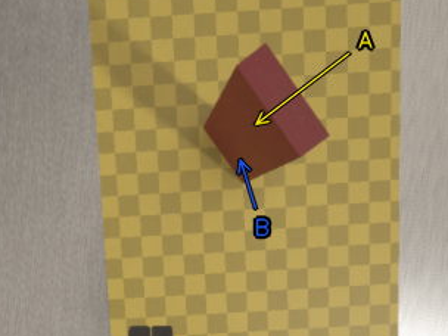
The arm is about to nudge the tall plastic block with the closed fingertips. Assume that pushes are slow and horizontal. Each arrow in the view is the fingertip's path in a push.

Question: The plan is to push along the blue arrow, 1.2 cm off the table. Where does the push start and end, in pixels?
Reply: From [255, 208] to [240, 160]

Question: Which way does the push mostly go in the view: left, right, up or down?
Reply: up

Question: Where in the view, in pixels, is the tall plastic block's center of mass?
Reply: [251, 130]

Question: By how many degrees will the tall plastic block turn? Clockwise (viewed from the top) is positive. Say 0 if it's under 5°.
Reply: 0
